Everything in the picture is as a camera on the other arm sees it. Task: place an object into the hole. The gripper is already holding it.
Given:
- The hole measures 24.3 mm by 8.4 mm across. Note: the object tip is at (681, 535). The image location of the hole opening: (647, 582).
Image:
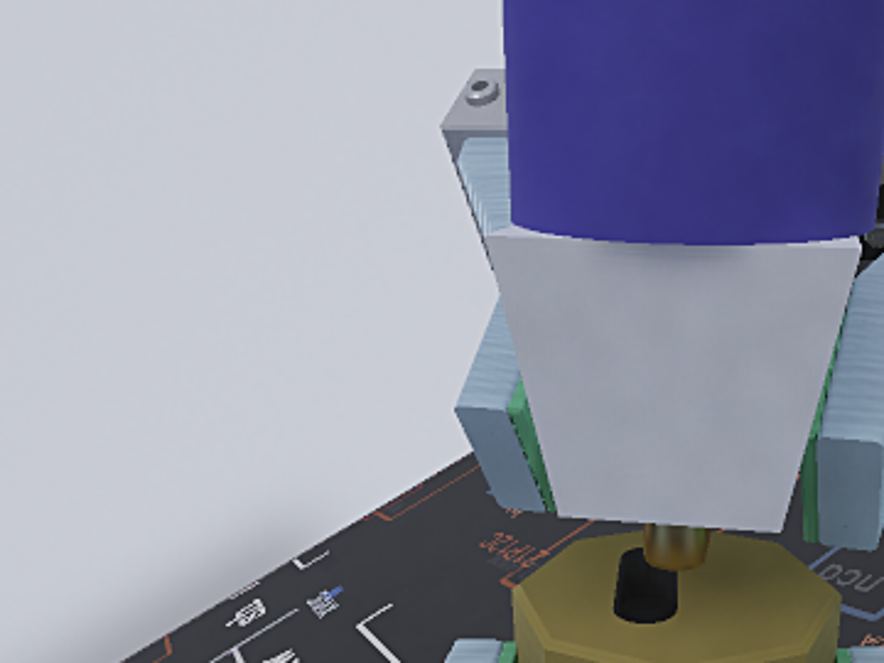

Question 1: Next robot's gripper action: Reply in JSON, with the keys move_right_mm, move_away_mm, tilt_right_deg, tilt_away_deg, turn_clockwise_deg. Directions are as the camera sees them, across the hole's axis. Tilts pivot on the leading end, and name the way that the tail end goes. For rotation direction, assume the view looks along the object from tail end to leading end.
{"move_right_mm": -4.7, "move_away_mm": -0.5, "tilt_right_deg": -1, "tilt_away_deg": 0, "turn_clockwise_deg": -7}
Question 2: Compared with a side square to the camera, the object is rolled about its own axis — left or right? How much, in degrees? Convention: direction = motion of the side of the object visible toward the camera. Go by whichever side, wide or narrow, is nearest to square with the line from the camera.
Left, 6°
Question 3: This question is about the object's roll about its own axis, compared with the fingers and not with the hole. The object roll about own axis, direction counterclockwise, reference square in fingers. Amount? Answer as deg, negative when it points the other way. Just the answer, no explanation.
9
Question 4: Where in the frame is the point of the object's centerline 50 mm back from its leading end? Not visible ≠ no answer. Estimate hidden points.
(696, 125)
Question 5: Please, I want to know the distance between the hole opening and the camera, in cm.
13.3 cm
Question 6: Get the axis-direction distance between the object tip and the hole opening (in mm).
6.8 mm
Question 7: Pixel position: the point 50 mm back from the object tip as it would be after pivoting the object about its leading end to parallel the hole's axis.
(689, 125)
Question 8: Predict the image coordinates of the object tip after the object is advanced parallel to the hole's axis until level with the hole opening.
(681, 580)
